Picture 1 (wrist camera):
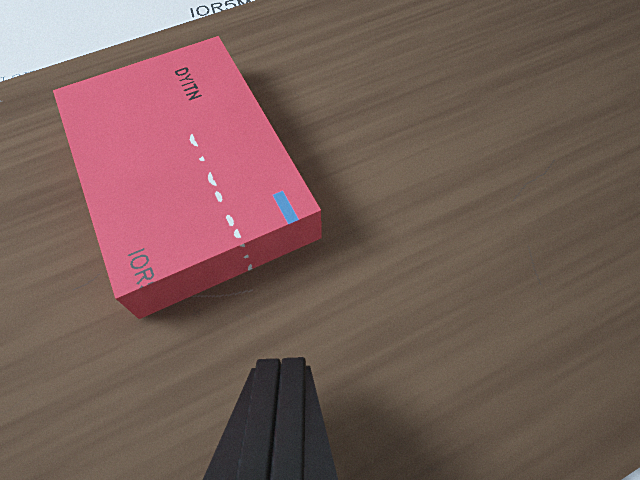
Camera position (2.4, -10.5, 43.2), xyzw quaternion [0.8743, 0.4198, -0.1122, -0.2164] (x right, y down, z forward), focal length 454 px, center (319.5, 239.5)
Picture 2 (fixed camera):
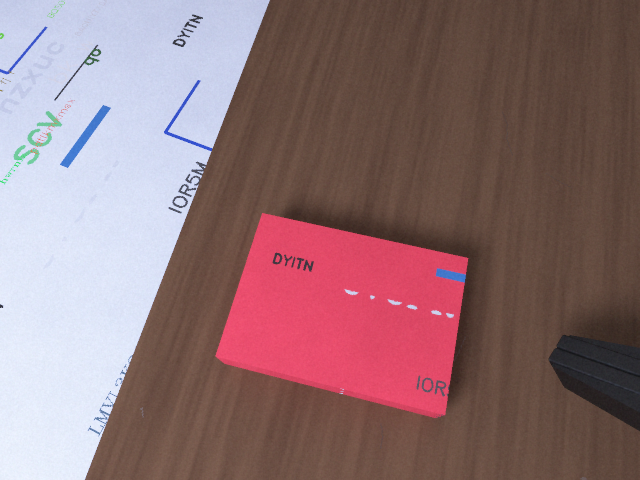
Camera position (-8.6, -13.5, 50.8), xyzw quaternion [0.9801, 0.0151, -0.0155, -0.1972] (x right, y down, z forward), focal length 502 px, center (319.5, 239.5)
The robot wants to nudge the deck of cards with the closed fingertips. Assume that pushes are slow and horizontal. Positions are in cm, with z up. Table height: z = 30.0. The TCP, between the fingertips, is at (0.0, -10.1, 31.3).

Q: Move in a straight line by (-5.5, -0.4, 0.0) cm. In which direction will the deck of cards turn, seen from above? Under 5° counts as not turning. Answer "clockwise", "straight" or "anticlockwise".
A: clockwise

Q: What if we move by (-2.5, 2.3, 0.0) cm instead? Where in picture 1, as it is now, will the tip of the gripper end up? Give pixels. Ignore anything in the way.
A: (296, 266)

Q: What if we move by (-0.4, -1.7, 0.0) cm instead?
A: (216, 418)

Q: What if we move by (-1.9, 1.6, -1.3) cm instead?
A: (293, 310)

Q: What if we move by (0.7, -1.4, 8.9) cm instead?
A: (54, 362)
